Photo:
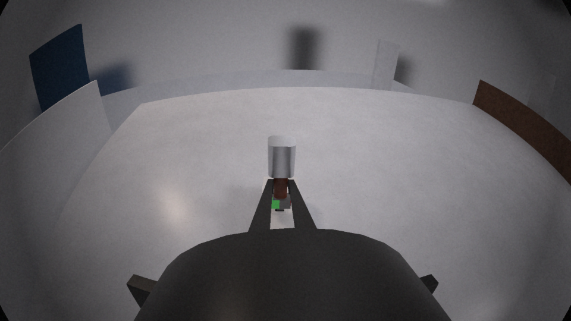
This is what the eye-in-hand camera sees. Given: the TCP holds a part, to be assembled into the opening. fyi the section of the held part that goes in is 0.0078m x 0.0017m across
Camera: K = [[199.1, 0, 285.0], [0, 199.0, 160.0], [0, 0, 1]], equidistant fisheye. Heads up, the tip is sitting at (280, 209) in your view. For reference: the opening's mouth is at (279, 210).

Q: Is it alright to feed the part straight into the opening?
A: Yes. It's lined up and straight, so push it straight in.

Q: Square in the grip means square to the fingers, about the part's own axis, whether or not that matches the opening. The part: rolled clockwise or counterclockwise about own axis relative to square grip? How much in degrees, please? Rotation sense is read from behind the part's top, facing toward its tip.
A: Can't tell exactly from this view: somewhere between 23 degrees clockwise and 14 degrees counterclockwise. A closer look or another angle would help.

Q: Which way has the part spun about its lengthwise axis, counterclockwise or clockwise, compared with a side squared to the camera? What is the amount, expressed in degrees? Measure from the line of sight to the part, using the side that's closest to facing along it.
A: Can't tell exactly from this view: somewhere between 15 degrees clockwise and 22 degrees counterclockwise. I'd look again from closer, or from another side.

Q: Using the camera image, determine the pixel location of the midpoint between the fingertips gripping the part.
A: (280, 181)

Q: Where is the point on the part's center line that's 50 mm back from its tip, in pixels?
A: (281, 167)

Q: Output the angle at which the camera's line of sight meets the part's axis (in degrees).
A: 41 degrees

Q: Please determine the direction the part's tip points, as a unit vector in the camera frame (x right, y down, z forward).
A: [-0.03, 0.82, 0.57]

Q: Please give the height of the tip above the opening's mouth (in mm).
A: 0.2 mm

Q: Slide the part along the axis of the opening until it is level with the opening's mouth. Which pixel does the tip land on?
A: (280, 210)

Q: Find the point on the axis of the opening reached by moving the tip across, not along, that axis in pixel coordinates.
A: (279, 210)

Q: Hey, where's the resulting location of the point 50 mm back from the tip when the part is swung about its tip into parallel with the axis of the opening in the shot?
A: (282, 168)
